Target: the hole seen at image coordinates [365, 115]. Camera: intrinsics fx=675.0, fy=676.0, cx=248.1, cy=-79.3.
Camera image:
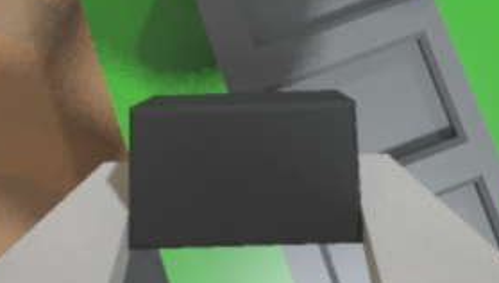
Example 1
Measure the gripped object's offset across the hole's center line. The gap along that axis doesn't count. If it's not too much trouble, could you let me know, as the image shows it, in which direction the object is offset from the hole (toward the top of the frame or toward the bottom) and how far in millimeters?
Toward the bottom of the frame, 1.4 mm
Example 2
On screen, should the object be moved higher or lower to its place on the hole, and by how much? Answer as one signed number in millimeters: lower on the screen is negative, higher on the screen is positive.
+1.4 mm
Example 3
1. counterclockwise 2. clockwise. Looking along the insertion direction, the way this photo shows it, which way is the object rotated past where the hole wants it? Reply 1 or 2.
2
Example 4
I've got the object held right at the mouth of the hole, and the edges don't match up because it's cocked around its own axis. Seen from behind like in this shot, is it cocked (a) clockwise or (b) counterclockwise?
a
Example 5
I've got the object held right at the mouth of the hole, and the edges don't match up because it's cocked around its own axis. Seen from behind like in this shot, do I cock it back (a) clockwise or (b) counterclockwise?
b
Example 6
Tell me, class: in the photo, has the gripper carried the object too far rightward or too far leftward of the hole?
It has carried it too far leftward.
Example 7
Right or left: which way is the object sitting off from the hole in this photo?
left
